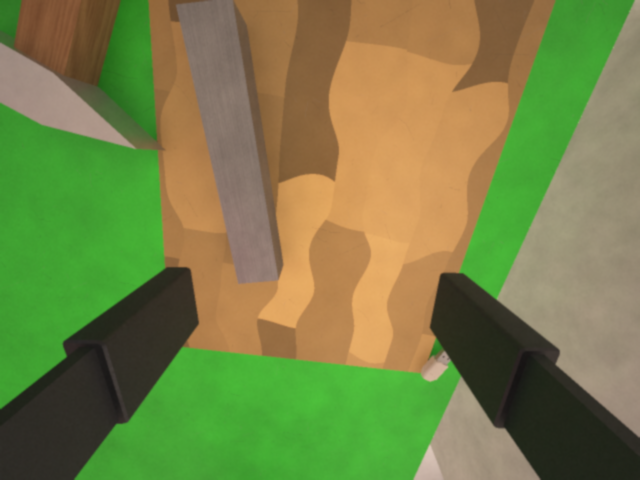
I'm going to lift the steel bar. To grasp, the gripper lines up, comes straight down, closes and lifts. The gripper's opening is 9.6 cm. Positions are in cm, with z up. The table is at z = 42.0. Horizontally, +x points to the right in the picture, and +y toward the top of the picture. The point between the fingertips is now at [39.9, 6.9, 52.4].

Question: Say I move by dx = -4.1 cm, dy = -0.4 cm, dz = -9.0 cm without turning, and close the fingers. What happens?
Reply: It swings in the fingers, since they grip too far from its center of mass.

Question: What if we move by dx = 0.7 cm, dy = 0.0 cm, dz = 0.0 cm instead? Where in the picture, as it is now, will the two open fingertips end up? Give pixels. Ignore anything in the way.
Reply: [214, 297] and [452, 301]

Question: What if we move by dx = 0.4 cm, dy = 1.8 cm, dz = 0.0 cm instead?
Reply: [197, 255] and [450, 260]

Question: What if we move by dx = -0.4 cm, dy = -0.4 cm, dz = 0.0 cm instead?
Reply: [187, 306] and [423, 310]

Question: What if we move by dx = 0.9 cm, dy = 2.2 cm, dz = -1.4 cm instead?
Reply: [225, 235] and [448, 240]
